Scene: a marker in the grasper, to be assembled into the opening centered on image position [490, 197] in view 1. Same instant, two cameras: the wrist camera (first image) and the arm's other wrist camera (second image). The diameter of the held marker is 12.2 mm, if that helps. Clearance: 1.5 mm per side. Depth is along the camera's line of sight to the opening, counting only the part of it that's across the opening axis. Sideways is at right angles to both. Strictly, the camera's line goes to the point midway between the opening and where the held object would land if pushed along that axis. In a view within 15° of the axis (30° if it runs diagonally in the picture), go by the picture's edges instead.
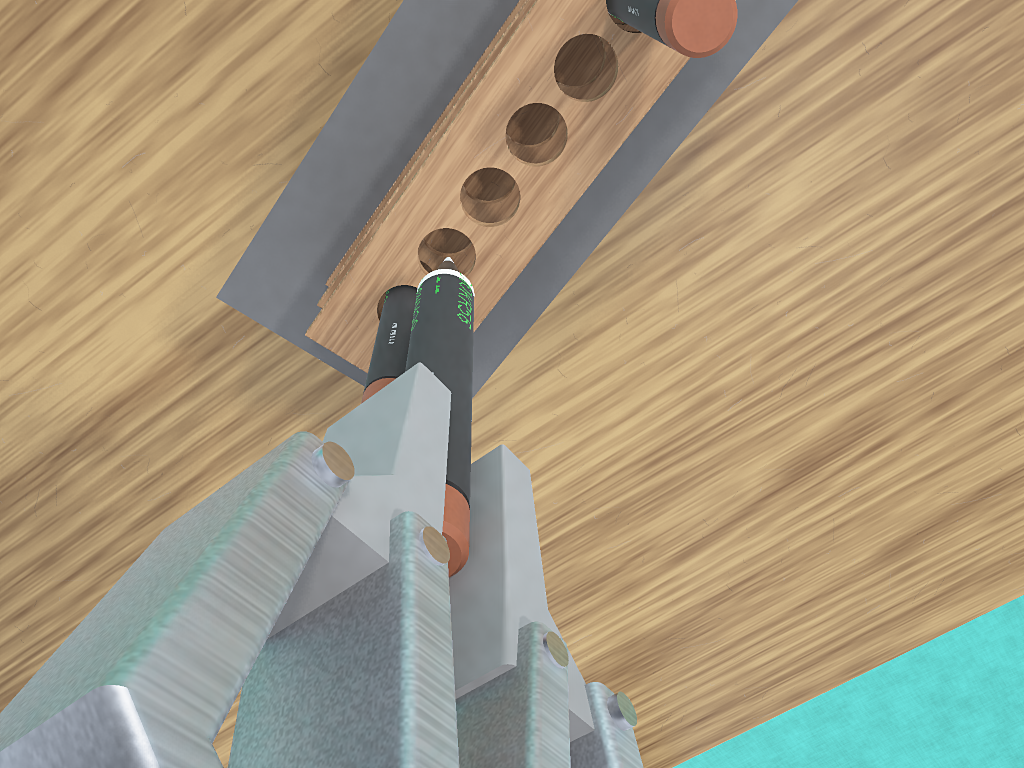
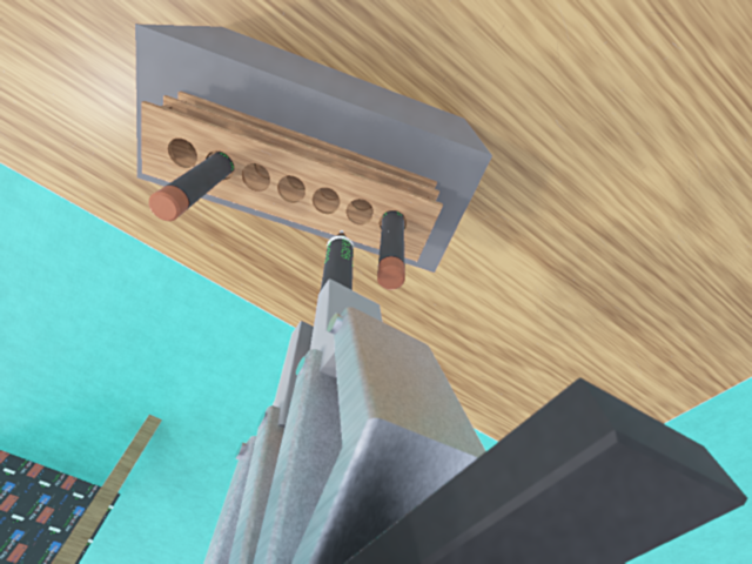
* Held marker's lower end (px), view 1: (448, 259)
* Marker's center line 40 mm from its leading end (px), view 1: (441, 346)
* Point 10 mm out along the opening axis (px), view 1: (491, 209)
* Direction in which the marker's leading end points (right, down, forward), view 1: [-0.03, -0.54, 0.84]
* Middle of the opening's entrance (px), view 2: (326, 201)
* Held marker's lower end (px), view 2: (341, 231)
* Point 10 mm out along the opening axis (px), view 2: (323, 208)
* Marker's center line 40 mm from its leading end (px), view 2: (338, 271)
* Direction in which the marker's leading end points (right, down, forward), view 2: [-0.03, -0.54, 0.84]
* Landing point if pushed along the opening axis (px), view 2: (346, 213)
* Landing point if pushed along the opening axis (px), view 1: (450, 229)
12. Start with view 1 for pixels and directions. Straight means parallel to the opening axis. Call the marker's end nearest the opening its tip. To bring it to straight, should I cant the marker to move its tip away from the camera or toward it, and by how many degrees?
Tip away from the camera, 5°
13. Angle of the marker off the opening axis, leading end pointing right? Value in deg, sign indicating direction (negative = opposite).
1
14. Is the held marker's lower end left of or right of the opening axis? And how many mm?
Left, 10.1 mm
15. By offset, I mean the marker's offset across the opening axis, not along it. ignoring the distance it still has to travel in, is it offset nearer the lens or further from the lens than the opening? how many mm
further from the lens, 8.2 mm
